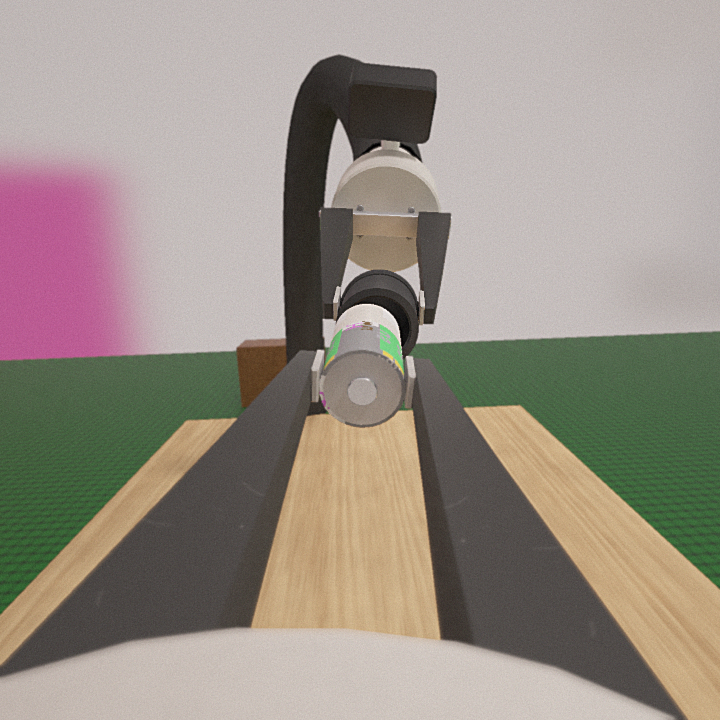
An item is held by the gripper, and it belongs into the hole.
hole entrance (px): (377, 329)
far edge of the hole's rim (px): (373, 359)
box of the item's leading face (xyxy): [334, 303, 399, 365]
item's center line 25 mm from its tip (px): (364, 358)
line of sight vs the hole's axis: 17 degrees
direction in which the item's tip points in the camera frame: [0.02, -0.36, 0.93]
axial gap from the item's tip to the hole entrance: 13 mm
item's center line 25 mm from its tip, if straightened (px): (363, 357)
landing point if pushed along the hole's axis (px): (368, 326)
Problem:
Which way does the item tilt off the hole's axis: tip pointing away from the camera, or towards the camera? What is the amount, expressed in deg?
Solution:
1 degree towards
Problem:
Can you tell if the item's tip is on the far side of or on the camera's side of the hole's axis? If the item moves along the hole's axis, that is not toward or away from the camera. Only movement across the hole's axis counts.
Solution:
camera's side
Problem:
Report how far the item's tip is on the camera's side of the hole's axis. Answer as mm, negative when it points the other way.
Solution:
+1
